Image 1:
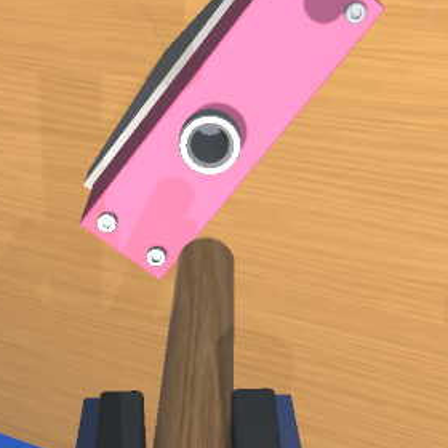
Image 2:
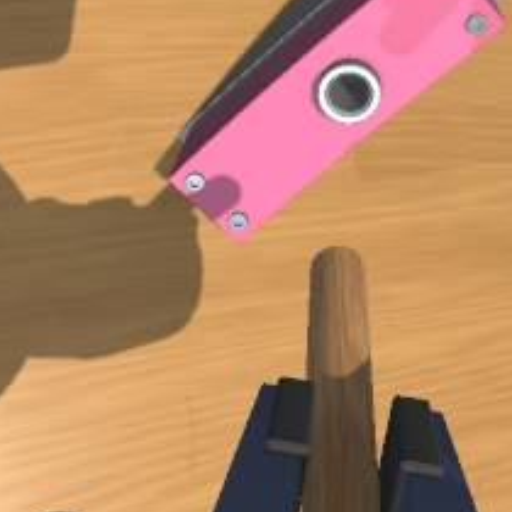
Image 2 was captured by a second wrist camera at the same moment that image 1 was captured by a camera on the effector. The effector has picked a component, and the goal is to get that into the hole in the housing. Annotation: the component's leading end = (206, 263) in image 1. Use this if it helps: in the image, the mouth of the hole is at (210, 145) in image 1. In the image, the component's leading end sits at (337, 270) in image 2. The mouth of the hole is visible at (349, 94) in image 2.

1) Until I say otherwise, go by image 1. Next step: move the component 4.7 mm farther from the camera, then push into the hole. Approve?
Yes. It's already straight, so go ahead.
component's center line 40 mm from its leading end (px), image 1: (196, 396)
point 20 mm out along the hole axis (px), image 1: (209, 171)
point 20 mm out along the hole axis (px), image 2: (347, 122)
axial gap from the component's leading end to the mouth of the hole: 83.4 mm
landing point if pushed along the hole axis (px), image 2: (346, 112)
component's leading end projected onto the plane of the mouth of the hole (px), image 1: (208, 128)
